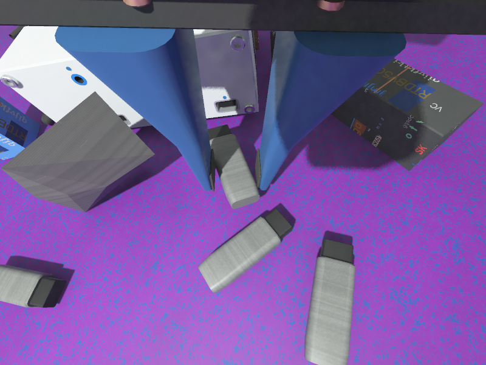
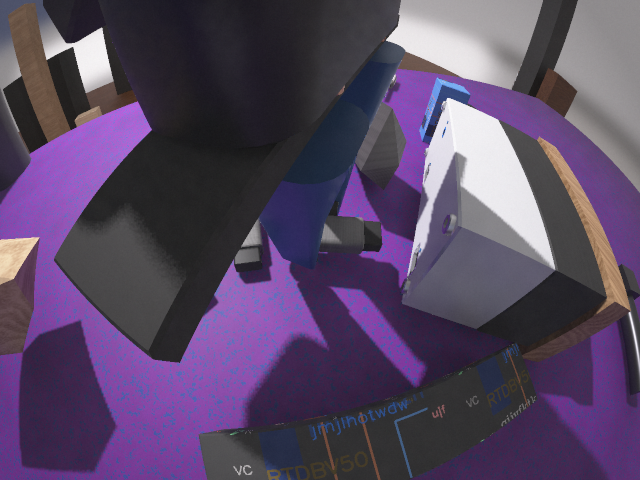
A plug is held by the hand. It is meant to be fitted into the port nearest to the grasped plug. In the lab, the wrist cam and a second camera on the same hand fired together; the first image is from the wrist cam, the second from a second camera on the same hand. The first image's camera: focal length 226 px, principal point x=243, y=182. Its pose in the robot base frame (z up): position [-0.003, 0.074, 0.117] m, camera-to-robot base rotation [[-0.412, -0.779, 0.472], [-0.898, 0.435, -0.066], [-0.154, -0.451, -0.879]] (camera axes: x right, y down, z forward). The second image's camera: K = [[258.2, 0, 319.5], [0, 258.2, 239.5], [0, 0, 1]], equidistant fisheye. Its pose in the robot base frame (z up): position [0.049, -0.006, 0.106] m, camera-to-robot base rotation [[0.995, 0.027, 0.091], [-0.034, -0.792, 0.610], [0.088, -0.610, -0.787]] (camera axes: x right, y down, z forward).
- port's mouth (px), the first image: x=227, y=105
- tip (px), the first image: x=217, y=130
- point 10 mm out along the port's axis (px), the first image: x=226, y=118
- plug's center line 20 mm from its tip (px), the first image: x=228, y=158
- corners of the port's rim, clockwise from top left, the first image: x=214, y=102, x=236, y=99, x=238, y=109, x=218, y=112
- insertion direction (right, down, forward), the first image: [-0.02, -0.89, 0.46]
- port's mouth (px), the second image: x=414, y=259
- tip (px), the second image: x=379, y=236
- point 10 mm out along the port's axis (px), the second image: x=394, y=251
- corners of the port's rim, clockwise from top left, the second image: x=420, y=243, x=416, y=266, x=409, y=275, x=413, y=253
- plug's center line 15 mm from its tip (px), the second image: x=347, y=234
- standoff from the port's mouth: 18.4 mm
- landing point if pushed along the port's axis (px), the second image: x=416, y=250
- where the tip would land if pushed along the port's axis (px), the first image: x=218, y=107
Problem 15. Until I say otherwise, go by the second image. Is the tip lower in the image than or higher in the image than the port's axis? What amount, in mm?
4.0 mm higher
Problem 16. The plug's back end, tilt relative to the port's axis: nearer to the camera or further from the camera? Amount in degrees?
10° nearer
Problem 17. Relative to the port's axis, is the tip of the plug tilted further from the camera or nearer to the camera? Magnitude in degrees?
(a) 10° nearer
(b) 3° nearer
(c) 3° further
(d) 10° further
d
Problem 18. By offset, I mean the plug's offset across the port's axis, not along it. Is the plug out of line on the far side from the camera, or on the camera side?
On the far side from the camera, 3.8 mm.
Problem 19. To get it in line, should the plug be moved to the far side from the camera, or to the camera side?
To the camera side, 3.8 mm.
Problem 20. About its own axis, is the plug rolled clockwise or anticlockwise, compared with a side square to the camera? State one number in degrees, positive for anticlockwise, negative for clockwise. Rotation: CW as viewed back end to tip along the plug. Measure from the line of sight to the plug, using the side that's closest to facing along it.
+30
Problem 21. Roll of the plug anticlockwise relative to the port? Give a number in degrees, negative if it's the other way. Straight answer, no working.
-10
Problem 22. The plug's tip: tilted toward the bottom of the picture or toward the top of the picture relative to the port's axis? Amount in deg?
16° up
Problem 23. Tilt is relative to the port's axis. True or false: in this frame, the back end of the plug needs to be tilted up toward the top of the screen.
True
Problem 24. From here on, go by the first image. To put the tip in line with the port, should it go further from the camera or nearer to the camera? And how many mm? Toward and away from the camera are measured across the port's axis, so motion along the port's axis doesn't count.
1.6 mm nearer
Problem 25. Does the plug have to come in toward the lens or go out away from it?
in
